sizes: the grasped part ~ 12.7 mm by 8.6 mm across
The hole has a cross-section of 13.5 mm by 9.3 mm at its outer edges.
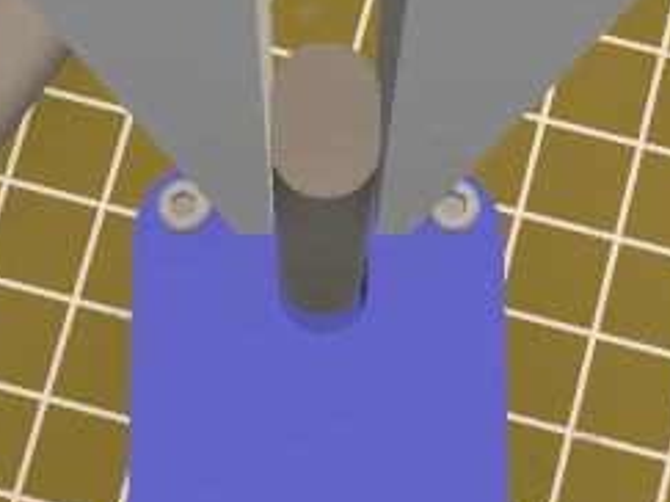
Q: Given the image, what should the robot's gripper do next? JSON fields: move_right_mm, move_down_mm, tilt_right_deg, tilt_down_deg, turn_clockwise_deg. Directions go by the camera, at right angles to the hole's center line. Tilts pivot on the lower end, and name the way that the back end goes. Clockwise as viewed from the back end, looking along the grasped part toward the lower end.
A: {"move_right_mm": 0.1, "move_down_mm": 0.2, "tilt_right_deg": 0, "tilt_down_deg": 0, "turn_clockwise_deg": 0}
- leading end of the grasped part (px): (321, 254)
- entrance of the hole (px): (321, 273)
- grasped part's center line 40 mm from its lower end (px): (324, 129)
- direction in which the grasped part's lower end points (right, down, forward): [0.00, 0.17, 0.99]
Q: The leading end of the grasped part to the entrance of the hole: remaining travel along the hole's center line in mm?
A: Hard to tell from nearly end-on: roughly 4 to 23 mm. A side view would settle it.
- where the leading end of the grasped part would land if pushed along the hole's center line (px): (320, 271)
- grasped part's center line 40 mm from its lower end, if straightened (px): (324, 129)
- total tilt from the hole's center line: 0 degrees
